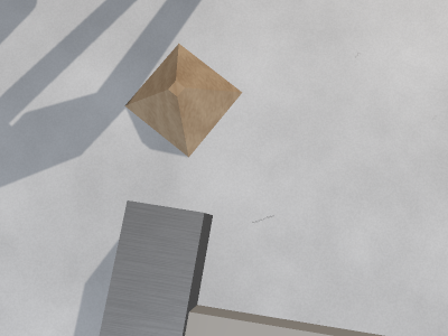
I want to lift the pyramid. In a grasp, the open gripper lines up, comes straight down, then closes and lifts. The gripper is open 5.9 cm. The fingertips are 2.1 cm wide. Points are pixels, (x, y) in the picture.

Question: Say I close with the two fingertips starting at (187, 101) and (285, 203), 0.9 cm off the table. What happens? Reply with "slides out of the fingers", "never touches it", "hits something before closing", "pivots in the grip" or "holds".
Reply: hits something before closing
